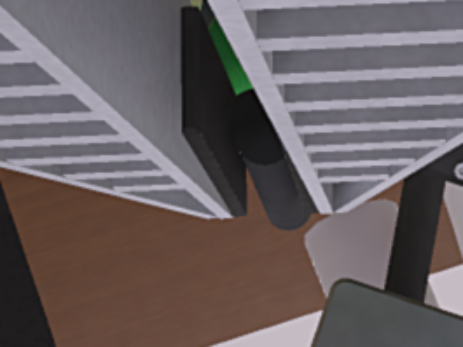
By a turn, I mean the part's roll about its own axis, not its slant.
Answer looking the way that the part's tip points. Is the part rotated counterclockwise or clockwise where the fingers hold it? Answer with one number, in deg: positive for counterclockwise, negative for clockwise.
19
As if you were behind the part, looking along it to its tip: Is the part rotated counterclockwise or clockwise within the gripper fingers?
counterclockwise
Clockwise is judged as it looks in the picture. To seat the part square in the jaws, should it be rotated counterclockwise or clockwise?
clockwise
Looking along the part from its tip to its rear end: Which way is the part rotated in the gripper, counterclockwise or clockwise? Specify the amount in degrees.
clockwise, 19 deg
